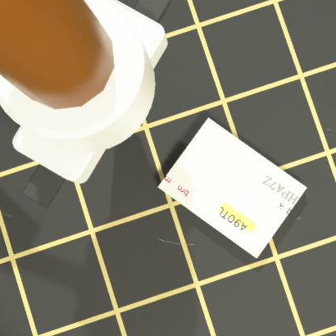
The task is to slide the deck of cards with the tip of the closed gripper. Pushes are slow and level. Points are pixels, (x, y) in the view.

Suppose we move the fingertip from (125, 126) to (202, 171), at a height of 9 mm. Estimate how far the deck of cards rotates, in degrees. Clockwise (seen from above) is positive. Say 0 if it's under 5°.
0

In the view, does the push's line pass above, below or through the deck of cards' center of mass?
Through it

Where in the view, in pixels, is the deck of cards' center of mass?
(232, 188)

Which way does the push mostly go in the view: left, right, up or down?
right
